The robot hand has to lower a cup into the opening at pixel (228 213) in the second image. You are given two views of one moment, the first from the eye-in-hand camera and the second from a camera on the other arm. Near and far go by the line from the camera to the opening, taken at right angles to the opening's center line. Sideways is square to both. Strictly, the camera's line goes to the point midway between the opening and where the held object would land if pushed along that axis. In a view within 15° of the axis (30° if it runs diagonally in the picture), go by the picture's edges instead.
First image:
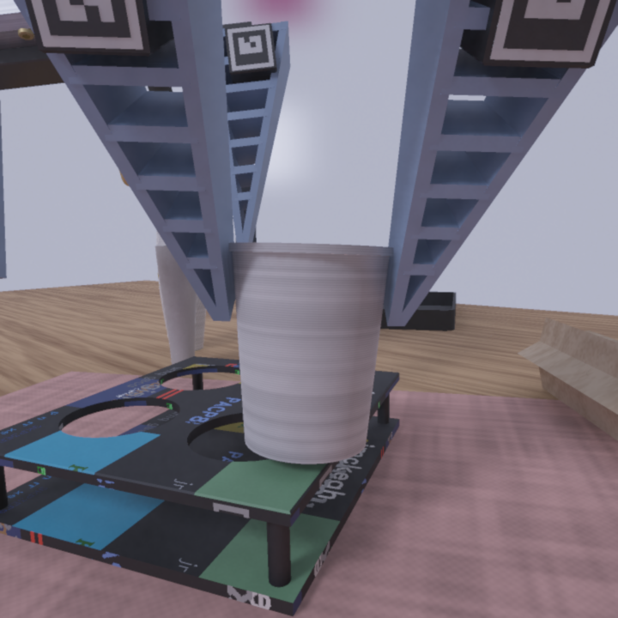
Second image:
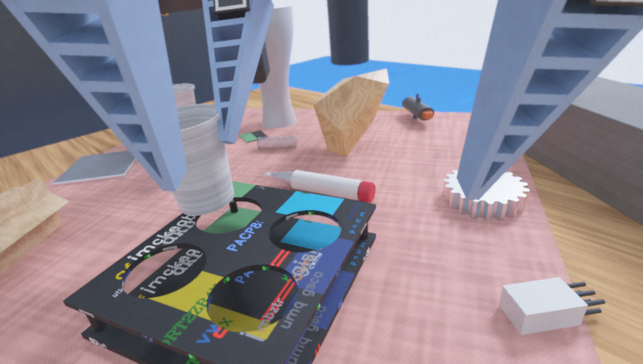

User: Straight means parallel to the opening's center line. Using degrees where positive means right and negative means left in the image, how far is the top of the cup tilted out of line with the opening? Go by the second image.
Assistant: -3.4°

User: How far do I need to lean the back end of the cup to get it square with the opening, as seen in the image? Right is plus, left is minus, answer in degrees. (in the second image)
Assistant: 3.4°

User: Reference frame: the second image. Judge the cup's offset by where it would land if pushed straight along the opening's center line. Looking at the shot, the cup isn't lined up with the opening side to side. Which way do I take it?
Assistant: Right

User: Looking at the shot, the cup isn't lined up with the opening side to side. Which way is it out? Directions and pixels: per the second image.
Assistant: Left

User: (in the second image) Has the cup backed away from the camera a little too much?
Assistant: Yes

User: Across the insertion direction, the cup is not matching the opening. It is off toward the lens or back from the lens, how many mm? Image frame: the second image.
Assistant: Back from the lens, 16 mm.
